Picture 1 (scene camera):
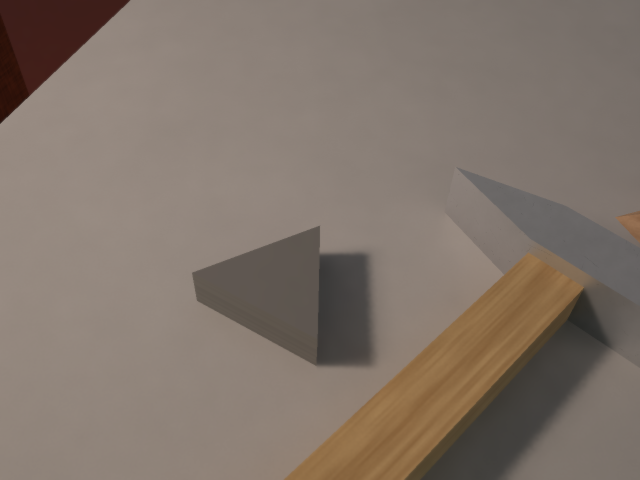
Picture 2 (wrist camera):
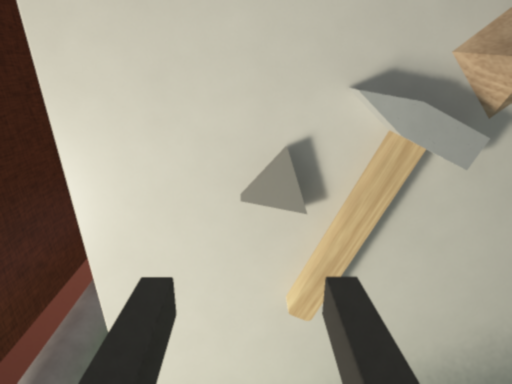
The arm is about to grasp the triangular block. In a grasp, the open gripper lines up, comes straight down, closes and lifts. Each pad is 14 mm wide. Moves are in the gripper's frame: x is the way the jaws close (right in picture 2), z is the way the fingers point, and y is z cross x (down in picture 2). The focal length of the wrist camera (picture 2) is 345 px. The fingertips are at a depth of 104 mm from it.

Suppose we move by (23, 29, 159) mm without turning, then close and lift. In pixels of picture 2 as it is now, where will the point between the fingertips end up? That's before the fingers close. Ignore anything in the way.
(279, 195)

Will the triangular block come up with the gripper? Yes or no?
No

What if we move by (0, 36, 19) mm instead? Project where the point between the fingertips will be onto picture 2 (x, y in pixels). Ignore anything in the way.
(249, 342)
